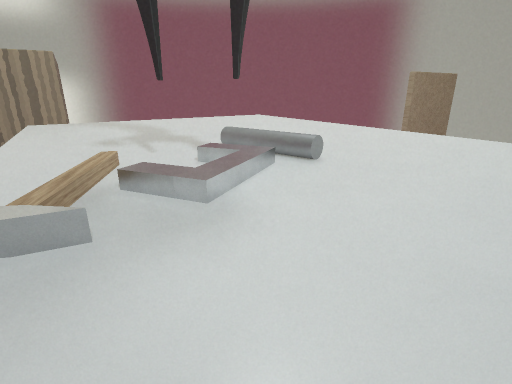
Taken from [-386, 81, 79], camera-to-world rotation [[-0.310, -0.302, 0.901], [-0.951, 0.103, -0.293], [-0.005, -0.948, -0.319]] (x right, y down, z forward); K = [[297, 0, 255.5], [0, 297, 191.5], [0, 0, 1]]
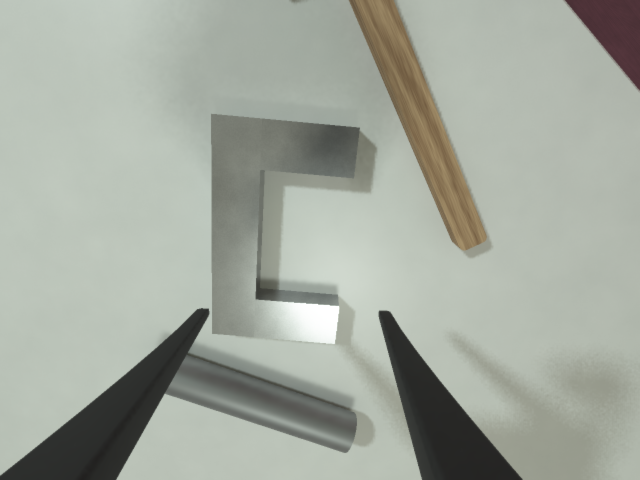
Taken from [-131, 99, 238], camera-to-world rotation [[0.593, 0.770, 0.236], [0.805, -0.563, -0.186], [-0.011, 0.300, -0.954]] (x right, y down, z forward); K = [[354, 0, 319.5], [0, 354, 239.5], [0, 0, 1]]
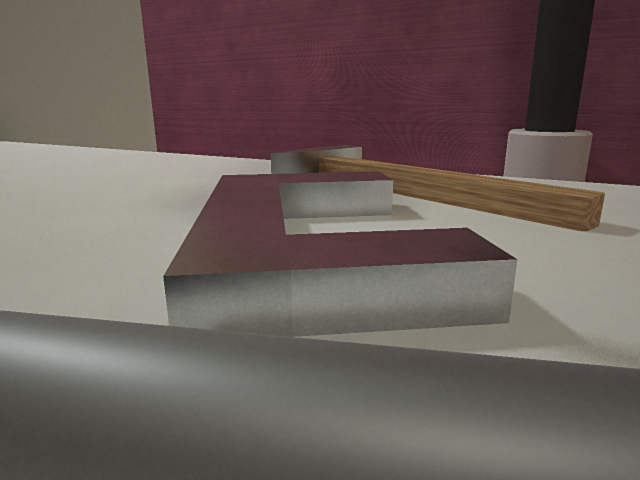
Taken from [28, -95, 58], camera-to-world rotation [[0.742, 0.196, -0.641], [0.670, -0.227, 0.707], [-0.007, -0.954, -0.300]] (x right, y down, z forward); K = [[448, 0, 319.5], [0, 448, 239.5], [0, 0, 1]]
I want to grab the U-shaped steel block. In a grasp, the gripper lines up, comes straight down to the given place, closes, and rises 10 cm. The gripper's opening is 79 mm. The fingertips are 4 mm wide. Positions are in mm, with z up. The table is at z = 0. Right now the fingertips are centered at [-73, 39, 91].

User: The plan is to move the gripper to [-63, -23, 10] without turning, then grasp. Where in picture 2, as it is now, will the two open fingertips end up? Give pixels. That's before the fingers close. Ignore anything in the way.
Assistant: [188, 311] and [297, 312]

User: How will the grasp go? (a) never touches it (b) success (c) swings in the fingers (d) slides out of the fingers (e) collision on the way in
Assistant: e
